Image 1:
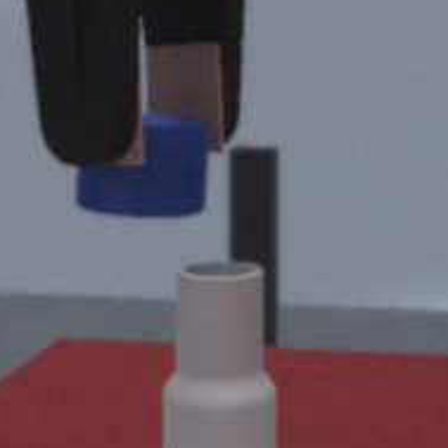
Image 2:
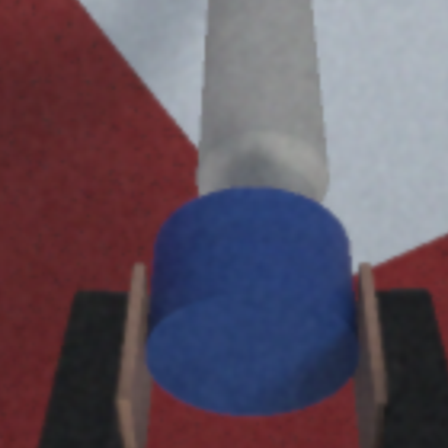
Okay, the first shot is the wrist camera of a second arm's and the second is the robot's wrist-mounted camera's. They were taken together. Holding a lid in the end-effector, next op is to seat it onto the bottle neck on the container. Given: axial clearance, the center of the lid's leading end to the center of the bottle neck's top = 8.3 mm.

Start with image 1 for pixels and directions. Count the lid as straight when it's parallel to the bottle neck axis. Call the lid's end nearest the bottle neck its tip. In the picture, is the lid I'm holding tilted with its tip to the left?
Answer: Yes
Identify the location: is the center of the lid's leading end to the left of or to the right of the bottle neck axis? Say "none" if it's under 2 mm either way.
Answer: Left
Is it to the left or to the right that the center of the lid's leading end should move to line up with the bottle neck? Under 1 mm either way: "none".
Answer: Right
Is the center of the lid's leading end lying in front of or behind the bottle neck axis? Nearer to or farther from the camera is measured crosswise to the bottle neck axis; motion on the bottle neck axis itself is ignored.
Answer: Behind
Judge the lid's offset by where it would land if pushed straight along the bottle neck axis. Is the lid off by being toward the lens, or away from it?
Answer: Away from the lens, 6.4 mm.
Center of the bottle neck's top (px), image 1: (220, 269)
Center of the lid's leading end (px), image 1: (140, 206)
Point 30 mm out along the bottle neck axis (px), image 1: (220, 61)
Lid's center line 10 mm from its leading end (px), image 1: (144, 139)
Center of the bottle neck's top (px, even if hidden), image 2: (264, 285)
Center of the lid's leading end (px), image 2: (252, 253)
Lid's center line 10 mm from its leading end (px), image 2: (252, 332)
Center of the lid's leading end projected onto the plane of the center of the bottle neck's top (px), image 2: (252, 197)
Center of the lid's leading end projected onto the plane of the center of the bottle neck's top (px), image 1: (140, 262)
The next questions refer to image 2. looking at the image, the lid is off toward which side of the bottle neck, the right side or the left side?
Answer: the left side
